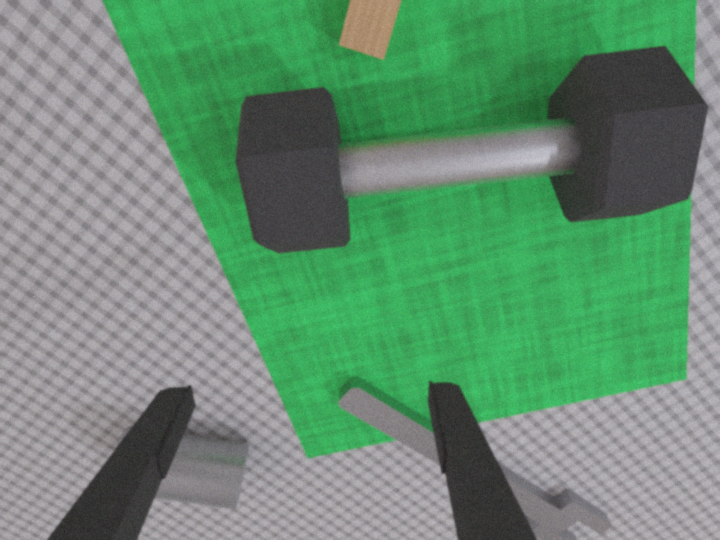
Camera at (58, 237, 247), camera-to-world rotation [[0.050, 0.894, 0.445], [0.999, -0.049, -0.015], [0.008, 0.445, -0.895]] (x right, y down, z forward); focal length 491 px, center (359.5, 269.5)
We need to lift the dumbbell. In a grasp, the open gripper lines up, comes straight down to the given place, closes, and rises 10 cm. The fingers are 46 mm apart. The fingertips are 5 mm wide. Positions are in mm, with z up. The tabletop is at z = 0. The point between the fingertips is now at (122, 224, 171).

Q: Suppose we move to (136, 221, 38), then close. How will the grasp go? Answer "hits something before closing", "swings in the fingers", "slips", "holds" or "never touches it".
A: hits something before closing

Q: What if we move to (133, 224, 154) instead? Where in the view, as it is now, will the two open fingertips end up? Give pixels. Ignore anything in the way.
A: (224, 384) and (417, 381)

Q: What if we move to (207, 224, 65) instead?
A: (297, 383) and (395, 382)

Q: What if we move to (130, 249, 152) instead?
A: (325, 362) and (517, 359)
